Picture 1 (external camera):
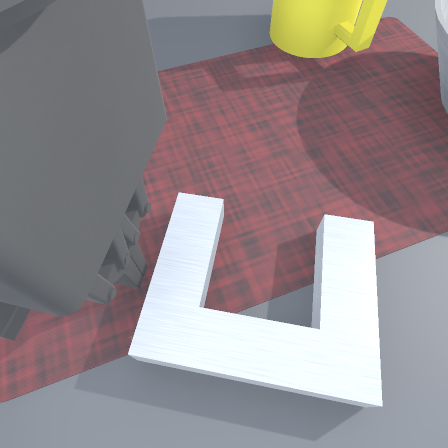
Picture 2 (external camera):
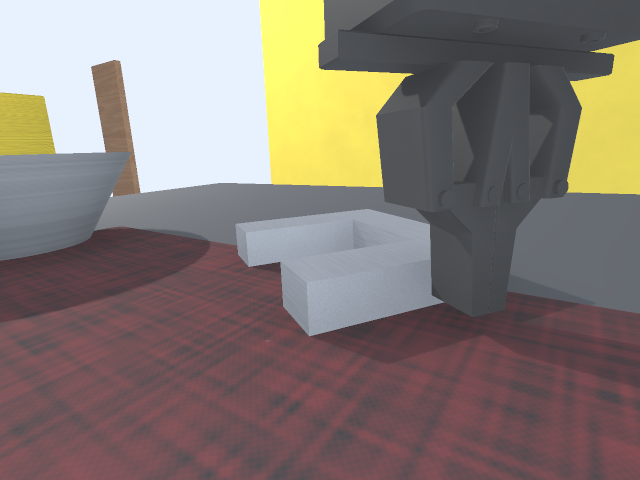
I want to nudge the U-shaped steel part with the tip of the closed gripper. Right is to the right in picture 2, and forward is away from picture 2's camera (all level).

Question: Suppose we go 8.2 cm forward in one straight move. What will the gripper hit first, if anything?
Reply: The U-shaped steel part
